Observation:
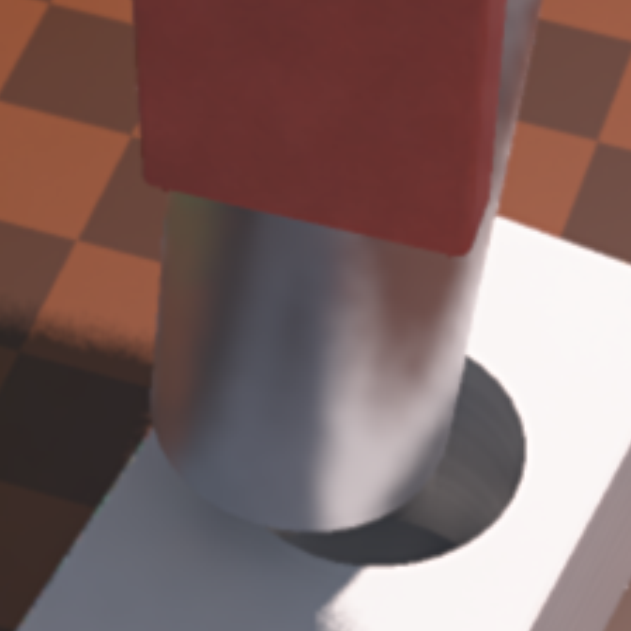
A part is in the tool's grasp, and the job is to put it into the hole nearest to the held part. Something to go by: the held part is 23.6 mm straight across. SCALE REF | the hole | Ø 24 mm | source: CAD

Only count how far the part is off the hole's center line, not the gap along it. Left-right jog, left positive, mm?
-6 mm

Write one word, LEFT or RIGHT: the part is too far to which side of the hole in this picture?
LEFT

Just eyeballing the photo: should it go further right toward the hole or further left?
It should go further right.

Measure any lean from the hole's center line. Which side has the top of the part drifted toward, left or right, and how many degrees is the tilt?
Right, 5°

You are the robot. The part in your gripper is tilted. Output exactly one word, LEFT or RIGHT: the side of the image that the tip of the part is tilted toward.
LEFT
